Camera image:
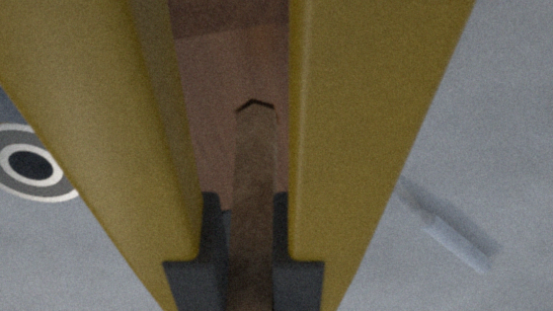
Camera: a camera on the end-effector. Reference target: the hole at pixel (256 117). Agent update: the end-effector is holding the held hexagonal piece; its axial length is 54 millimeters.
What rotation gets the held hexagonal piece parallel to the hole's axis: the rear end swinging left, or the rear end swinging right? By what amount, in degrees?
0 deg

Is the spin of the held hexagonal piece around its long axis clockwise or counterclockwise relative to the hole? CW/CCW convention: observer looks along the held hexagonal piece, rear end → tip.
Clockwise

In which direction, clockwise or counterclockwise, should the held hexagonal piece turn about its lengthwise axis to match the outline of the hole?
Counterclockwise

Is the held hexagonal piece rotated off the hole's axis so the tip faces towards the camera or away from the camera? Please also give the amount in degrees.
1 deg towards

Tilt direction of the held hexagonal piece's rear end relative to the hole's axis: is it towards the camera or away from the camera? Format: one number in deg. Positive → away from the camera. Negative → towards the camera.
1

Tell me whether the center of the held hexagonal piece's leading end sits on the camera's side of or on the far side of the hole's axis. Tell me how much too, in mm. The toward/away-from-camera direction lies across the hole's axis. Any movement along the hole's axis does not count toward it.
10.3 mm to the camera's side

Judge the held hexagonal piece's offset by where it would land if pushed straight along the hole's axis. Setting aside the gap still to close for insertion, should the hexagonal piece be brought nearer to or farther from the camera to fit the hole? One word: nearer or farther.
farther
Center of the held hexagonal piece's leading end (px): (257, 119)
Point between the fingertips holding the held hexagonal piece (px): (252, 301)
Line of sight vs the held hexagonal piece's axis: 44 deg
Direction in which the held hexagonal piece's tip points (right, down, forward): [0.00, -0.86, 0.51]
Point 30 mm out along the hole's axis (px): (252, 219)
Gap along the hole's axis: 12.2 mm
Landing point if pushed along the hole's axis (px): (259, 80)
